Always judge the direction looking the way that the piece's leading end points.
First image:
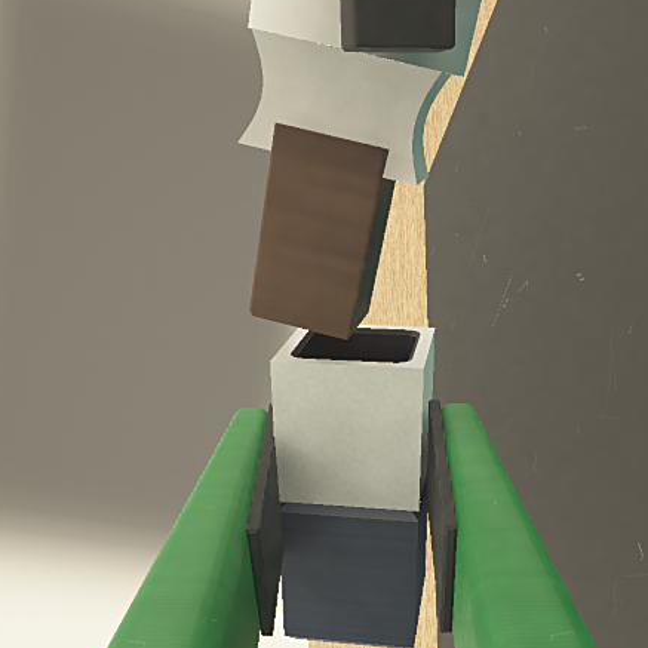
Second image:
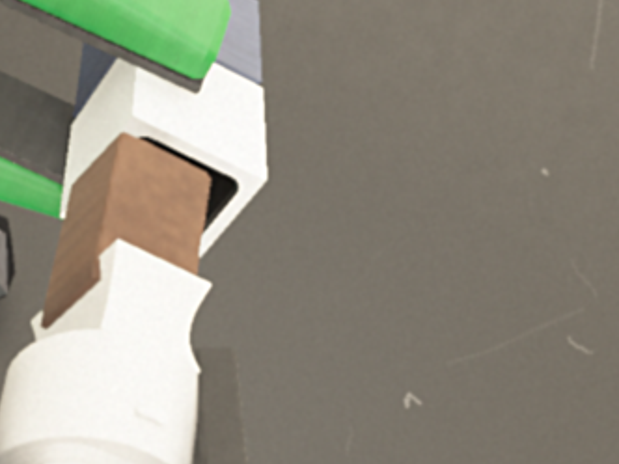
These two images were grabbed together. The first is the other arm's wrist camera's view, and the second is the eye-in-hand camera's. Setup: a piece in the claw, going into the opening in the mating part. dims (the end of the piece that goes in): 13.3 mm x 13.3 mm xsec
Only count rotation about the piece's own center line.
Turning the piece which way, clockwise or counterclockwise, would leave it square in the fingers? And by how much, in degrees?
Counterclockwise, 29°
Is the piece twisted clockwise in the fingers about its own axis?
Yes
